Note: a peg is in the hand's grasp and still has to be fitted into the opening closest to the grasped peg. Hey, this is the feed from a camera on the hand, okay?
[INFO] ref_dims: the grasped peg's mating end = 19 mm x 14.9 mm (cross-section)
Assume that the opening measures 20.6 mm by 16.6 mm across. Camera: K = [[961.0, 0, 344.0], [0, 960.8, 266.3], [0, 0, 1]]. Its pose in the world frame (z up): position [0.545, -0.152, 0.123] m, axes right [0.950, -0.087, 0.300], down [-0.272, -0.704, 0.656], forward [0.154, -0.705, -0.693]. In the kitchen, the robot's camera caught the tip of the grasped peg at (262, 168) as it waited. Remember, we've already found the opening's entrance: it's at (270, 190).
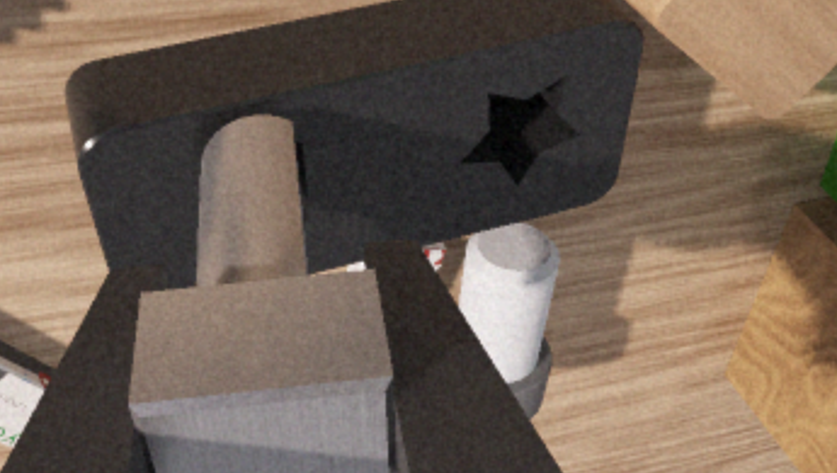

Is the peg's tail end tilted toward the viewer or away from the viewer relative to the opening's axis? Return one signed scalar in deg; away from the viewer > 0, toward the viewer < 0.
-7
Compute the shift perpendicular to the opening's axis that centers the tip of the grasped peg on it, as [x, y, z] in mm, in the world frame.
[1.3, -9.2, 0.0]
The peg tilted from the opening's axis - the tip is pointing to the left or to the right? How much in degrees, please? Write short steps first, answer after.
Tip at (262, 168)
50 mm back along its center line: (272, 406)
If it were straight, that would be at (362, 410)
The difference has a component of 80.3 px to the left
At about 8.45 px/mm, that's 80.3 / 8.45 = 9.5 mm
Its tail end leans asin(9.5 / 50) = 11° that way, so its tip points to the right
Final answer: 11° right
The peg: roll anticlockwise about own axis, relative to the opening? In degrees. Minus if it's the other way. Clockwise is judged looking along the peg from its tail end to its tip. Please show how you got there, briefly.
Across its tip, its midline runs from (215, 172) to (309, 163)
Matched to the opening, that would run from (215, 172) to (309, 163)
So it's rolled about 0°
Final answer: 0
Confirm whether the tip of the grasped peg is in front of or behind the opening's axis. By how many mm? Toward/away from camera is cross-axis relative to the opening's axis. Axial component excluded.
9.3 mm in front
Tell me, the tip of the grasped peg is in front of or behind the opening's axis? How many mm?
9.3 mm in front
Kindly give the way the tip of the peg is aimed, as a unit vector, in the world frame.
[0.21, -0.08, -0.97]
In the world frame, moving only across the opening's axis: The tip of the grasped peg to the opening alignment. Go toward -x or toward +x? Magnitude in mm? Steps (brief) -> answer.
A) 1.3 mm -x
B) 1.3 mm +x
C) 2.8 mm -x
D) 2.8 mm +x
Move to the right ≈ -0.2 mm, along [0.99, 0.16, 0.00]
Move away from the viewer ≈ 9.3 mm, along [0.16, -0.99, 0.00]
x: -0.2 × 0.99 + 9.3 × 0.16 = 1.3 mm
Final answer: B
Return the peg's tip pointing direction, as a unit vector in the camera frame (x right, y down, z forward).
[-0.09, -0.64, 0.77]
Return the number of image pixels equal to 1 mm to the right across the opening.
6.0
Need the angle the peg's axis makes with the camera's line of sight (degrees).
34
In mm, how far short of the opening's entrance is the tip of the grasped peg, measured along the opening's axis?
5.1 mm
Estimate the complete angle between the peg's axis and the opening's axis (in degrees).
13
